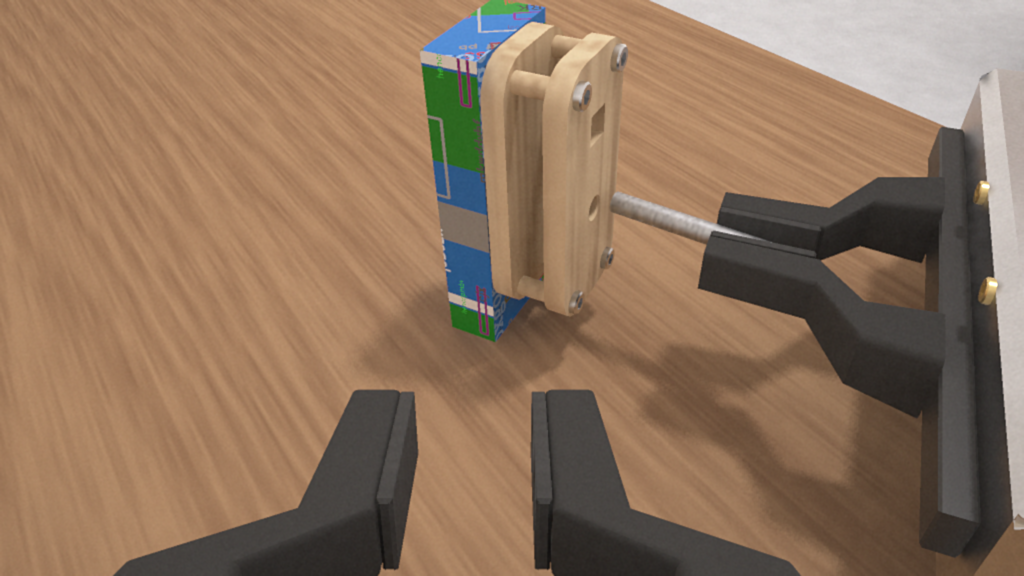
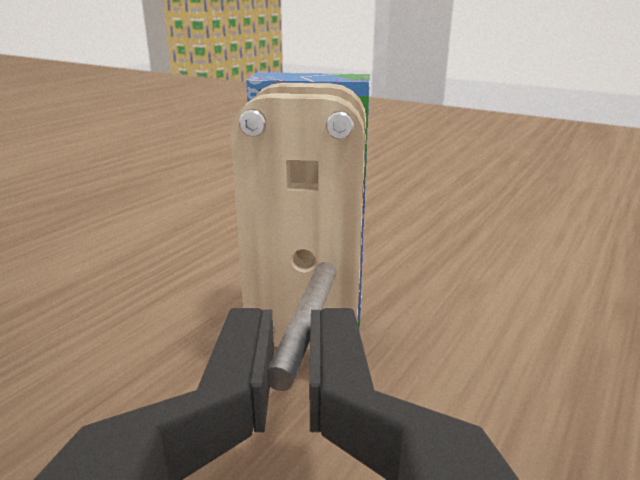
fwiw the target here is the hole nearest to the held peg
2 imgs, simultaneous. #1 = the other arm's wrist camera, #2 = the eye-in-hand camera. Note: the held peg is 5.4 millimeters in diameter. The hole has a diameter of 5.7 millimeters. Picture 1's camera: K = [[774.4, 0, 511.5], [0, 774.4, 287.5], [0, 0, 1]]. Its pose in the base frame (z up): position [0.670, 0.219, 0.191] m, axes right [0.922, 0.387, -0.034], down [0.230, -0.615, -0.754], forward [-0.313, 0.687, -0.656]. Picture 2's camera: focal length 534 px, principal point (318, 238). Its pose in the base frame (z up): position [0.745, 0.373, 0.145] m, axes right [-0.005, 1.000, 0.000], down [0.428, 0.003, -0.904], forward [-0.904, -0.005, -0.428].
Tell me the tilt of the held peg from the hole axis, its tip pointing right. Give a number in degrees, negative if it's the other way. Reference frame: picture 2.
+7
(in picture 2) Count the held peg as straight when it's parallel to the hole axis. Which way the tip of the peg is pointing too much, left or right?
It points too much to the right.
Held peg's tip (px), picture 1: (614, 201)
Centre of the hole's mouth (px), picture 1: (594, 207)
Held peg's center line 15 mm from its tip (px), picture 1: (669, 220)
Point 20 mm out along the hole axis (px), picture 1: (672, 229)
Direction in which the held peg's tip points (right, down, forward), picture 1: [-0.82, -0.35, 0.46]
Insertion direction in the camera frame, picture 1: [-0.88, -0.29, 0.38]
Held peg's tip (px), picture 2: (325, 271)
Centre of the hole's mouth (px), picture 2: (303, 260)
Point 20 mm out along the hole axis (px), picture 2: (292, 302)
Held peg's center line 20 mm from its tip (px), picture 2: (307, 314)
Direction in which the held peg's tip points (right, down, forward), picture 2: [0.22, -0.41, 0.89]
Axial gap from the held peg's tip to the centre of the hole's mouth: 3 mm
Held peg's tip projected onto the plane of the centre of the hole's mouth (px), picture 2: (327, 265)
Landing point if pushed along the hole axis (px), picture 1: (603, 198)
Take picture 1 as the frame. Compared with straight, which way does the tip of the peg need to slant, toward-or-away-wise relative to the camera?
Toward the camera
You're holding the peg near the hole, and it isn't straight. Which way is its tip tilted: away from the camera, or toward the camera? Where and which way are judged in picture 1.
away
